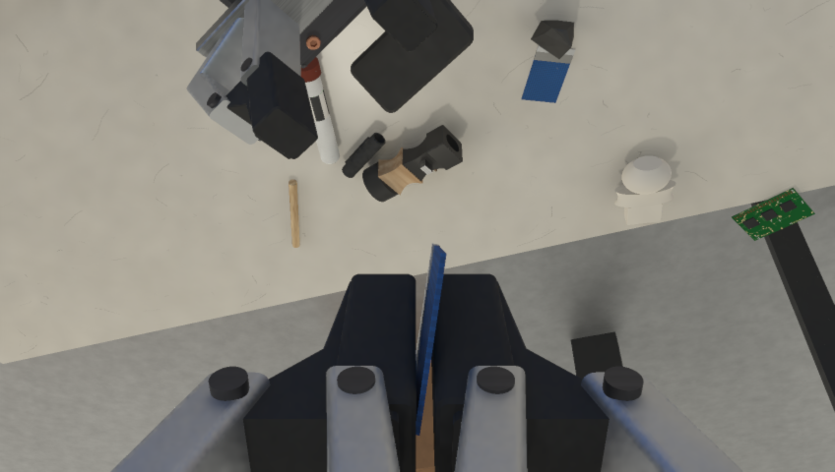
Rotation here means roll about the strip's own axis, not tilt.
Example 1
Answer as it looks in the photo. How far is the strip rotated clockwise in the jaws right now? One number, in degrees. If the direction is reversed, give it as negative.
8
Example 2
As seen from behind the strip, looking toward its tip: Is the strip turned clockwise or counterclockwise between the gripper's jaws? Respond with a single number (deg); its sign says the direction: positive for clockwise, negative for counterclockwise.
8
